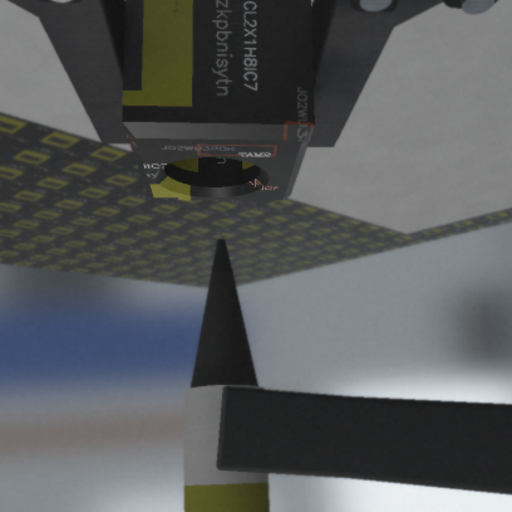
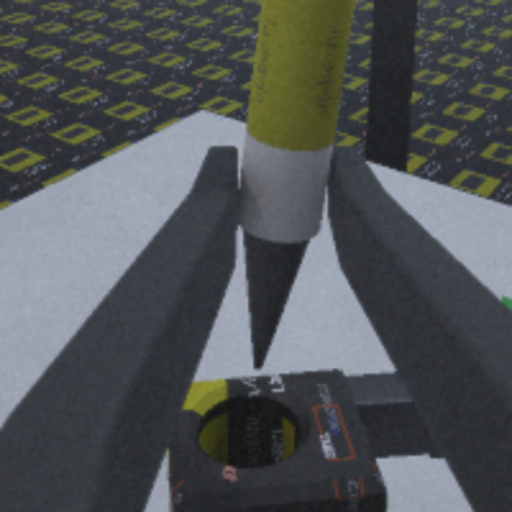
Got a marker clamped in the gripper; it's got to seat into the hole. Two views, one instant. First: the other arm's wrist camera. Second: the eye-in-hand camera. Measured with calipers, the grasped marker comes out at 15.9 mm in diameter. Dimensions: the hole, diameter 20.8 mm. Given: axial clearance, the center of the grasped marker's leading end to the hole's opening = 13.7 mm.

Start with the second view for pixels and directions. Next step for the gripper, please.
Tilt the marker's rear end 7° to the left, pivoting on its leading end. Then guide it straight in.
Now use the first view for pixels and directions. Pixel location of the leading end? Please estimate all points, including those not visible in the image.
(221, 239)
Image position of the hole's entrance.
(212, 179)
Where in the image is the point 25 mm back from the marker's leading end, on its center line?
(223, 357)
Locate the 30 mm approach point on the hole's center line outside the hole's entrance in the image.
(212, 317)
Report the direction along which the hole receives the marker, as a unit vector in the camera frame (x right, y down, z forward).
[-0.01, -0.98, 0.17]
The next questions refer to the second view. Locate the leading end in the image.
(257, 367)
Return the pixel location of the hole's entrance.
(249, 421)
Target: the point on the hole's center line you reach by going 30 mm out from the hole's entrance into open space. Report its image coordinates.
(249, 287)
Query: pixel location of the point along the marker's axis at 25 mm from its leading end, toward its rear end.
(273, 252)
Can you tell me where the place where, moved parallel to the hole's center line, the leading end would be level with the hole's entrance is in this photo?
(257, 428)
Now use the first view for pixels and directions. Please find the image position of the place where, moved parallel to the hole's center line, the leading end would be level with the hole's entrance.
(221, 177)
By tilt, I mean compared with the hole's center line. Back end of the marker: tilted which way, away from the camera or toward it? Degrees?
Toward the camera, 7°
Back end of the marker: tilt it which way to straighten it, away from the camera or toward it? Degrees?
Away from the camera, 7°
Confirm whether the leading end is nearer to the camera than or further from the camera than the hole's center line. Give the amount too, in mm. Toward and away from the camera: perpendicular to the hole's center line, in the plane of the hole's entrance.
1.4 mm nearer
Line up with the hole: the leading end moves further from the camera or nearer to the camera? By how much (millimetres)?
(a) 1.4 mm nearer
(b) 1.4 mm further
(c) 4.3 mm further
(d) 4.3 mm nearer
b
